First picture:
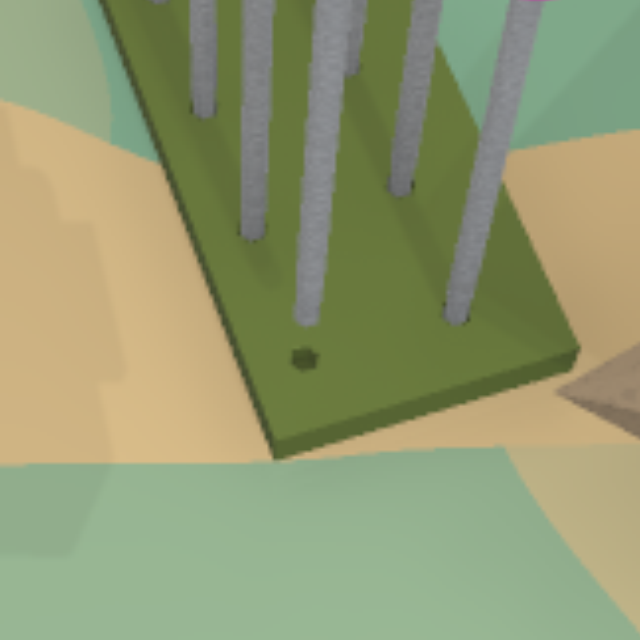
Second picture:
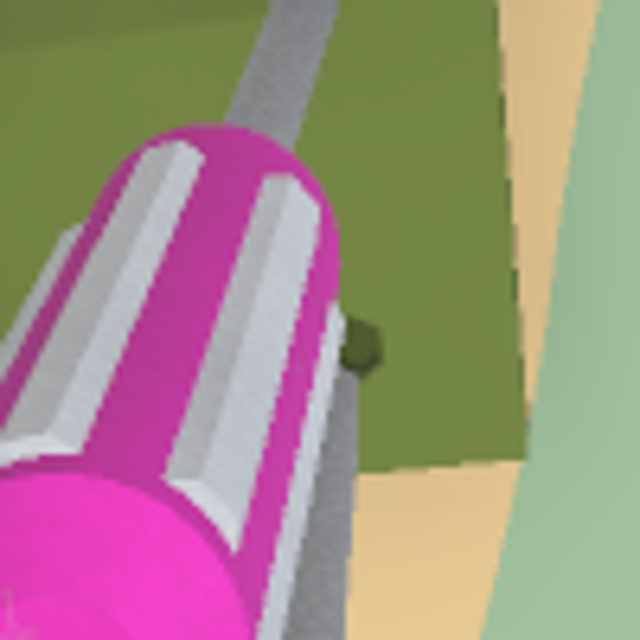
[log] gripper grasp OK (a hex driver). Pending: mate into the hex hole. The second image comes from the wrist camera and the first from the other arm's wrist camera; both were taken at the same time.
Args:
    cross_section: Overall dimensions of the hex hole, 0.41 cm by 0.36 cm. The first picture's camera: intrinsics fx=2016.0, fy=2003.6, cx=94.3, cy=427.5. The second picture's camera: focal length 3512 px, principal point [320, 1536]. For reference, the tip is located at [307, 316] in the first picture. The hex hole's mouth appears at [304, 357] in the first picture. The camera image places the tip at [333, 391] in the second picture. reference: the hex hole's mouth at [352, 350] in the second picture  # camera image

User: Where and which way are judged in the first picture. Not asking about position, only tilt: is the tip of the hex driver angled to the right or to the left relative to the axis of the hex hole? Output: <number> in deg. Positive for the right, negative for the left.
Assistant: 0
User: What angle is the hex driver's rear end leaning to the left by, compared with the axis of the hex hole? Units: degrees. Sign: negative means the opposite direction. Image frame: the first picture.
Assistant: 0
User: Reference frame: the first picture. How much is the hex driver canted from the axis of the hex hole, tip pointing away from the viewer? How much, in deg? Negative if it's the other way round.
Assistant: 1
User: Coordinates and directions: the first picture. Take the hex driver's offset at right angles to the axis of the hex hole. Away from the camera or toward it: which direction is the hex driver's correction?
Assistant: Toward the camera.
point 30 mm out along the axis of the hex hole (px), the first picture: [312, 256]
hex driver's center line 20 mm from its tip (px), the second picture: [324, 478]
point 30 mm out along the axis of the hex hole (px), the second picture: [330, 471]
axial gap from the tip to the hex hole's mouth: 0.012 m
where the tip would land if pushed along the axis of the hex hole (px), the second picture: [341, 348]
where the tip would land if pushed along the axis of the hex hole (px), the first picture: [304, 353]
